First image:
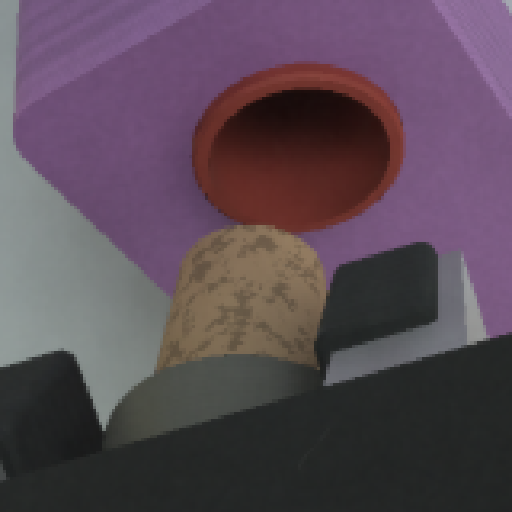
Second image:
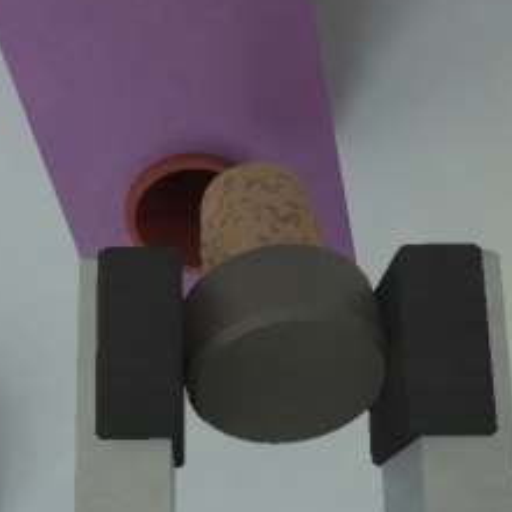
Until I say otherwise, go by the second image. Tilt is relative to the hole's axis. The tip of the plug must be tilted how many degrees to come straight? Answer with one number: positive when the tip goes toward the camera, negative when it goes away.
-5.9°
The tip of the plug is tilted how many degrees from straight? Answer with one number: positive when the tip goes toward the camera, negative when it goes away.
+5.9°
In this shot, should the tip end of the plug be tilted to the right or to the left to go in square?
It should be tilted to the right.
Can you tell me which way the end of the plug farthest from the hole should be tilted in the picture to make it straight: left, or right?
Left
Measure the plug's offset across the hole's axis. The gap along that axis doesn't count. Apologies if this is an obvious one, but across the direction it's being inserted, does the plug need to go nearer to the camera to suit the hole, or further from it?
further
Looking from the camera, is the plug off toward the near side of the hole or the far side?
Near side
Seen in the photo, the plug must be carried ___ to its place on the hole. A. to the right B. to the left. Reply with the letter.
B
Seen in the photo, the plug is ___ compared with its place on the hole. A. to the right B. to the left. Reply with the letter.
A
